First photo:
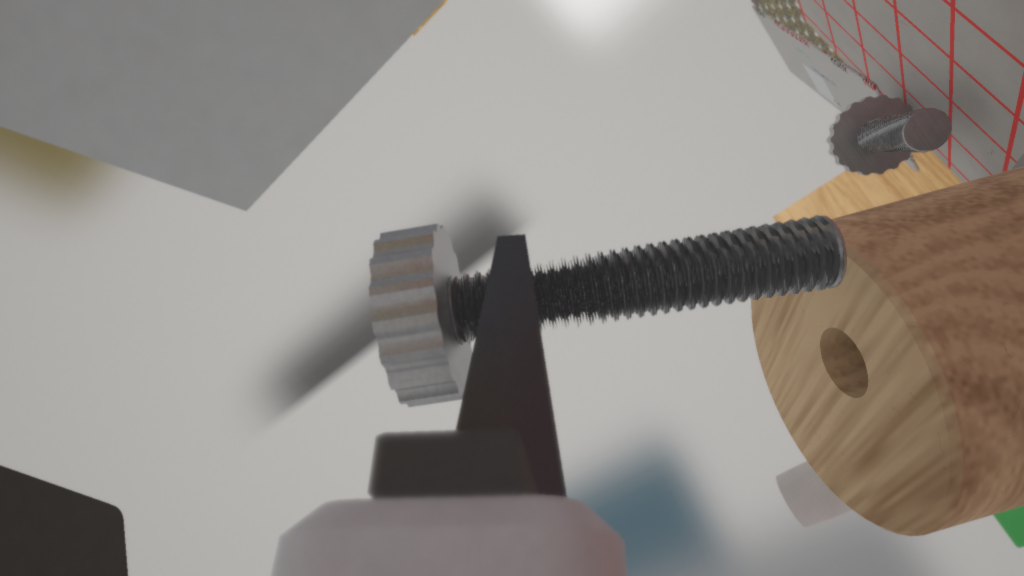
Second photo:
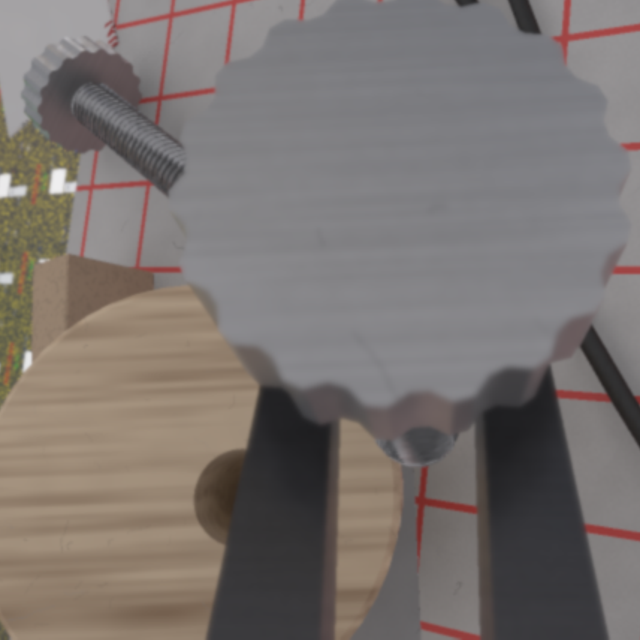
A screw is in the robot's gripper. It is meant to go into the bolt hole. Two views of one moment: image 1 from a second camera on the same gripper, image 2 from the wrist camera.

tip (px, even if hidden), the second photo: [416, 423]
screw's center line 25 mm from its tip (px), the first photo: [707, 270]
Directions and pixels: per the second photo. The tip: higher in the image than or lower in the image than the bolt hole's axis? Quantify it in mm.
higher, 13 mm
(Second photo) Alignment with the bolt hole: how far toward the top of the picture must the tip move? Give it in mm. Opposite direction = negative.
-13
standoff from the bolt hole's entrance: 7 mm
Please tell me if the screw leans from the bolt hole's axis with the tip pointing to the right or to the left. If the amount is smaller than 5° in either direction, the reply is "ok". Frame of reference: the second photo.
ok
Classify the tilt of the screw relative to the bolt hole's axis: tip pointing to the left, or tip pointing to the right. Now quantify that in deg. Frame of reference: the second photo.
right, 1°
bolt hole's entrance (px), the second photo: [242, 497]
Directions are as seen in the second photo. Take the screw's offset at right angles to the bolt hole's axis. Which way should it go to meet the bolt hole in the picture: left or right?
Left
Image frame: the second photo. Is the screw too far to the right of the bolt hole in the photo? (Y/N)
Y
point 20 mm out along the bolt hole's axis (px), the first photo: [764, 384]
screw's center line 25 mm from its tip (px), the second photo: [413, 387]
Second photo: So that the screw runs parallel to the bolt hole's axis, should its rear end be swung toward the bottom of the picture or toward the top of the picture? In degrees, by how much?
down, 8°
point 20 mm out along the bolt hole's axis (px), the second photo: [220, 498]
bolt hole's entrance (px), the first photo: [842, 362]
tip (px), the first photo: [828, 251]
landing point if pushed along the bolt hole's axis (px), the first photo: [861, 242]
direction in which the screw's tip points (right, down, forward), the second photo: [0.02, 0.36, 0.93]
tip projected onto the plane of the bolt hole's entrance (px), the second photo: [415, 426]
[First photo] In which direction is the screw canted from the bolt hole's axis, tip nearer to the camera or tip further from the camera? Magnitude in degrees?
nearer, 5°
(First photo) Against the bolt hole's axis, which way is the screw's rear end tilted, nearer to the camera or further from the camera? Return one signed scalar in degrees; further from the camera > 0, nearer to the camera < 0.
5
